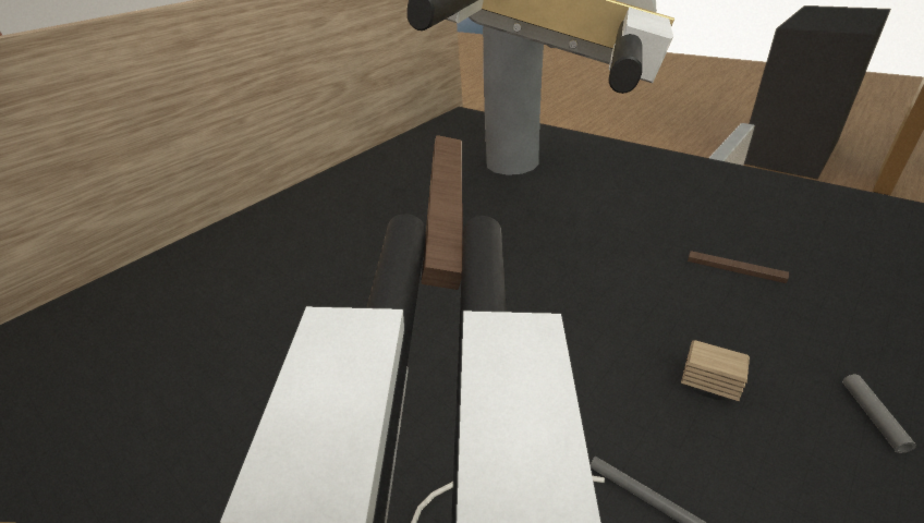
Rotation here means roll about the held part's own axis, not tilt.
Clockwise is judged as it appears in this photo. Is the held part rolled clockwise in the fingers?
yes
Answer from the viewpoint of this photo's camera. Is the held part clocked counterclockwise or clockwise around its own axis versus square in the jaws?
clockwise
